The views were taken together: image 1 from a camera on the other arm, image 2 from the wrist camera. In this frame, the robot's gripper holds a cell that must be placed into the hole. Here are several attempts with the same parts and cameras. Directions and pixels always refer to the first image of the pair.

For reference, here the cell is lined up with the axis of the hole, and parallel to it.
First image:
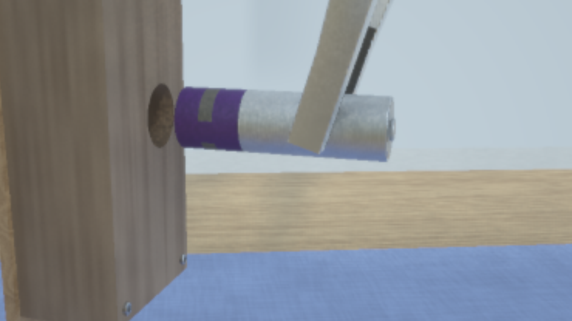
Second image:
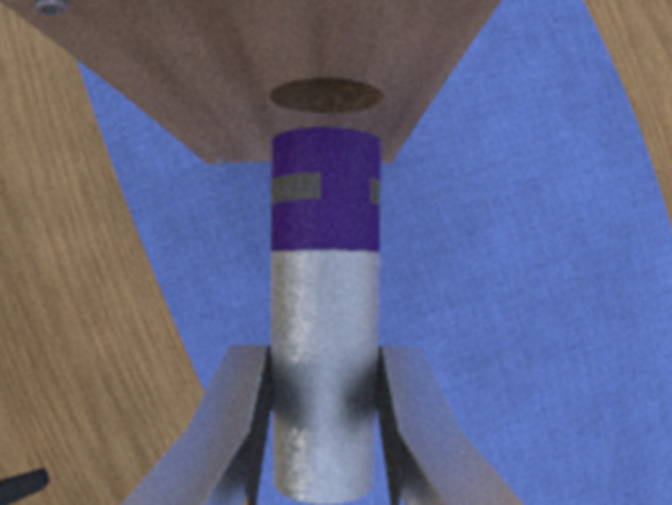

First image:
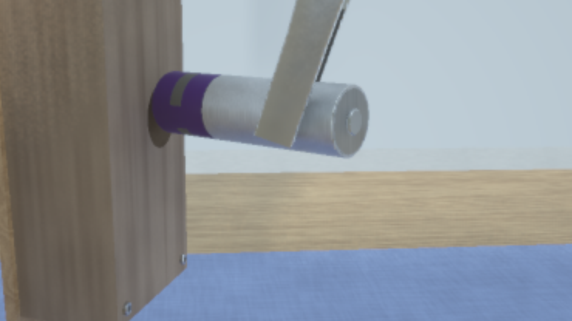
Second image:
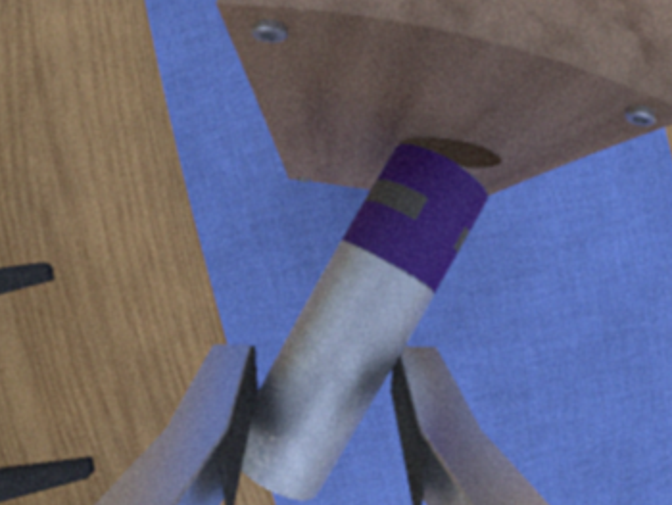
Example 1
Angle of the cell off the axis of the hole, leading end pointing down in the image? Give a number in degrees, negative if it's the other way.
-3
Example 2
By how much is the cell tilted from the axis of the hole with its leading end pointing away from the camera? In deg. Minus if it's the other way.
21
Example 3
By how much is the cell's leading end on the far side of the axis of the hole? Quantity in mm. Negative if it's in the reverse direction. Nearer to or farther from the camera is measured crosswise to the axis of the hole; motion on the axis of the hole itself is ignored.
-2.9
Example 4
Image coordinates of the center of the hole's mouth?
(161, 115)
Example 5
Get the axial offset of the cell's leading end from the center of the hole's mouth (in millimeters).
5.6 mm

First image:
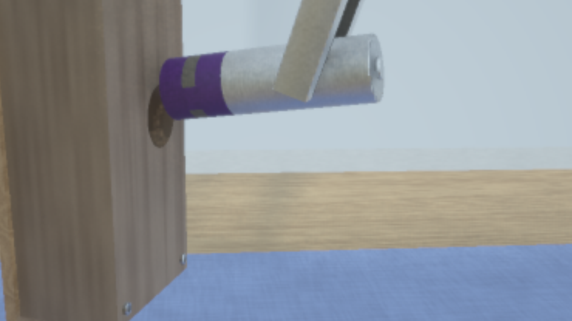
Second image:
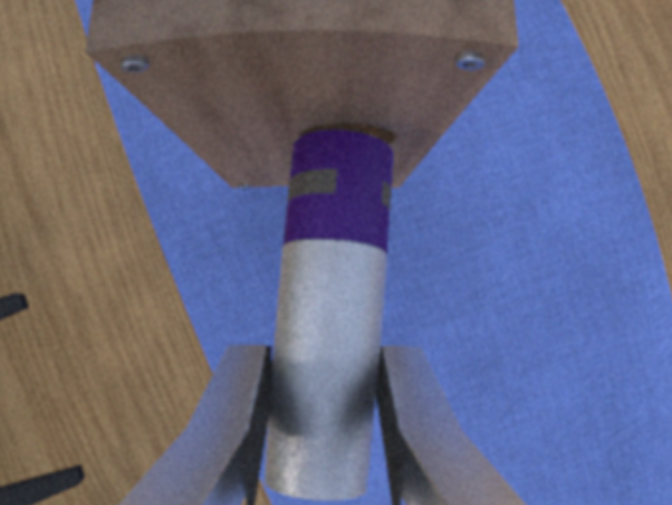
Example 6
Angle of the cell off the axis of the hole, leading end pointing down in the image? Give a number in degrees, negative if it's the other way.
8
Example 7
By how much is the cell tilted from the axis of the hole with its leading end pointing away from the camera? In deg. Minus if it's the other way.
6
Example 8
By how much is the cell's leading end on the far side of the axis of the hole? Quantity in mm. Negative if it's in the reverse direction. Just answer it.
-2.8
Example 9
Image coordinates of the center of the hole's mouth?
(161, 115)
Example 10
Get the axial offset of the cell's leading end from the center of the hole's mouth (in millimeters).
5.5 mm

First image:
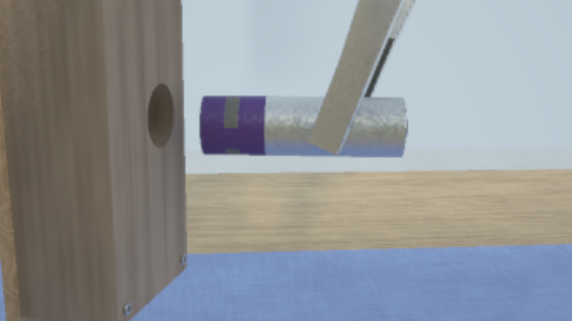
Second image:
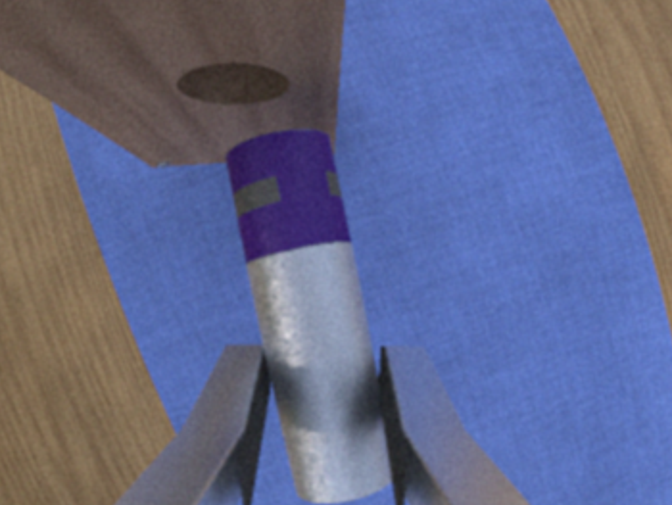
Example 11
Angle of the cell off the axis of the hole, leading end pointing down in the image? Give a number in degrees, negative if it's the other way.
3
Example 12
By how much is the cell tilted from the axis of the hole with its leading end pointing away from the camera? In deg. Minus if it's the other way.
-11
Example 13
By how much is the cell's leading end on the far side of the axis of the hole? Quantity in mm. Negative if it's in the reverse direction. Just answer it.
9.2
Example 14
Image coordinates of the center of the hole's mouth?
(161, 115)
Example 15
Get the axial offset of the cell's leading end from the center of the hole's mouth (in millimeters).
12.3 mm
